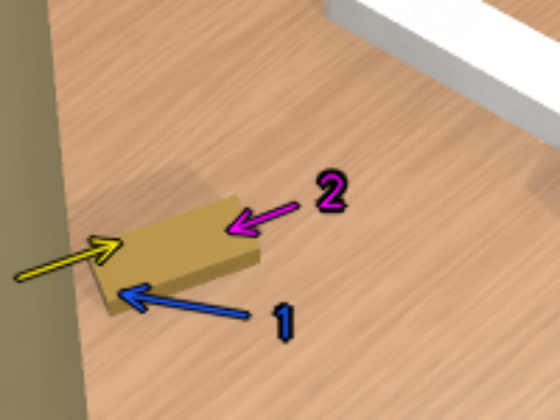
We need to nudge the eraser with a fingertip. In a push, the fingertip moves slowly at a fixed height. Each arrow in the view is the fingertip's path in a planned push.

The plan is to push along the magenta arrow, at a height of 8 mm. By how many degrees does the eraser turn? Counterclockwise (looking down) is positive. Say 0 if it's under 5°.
0
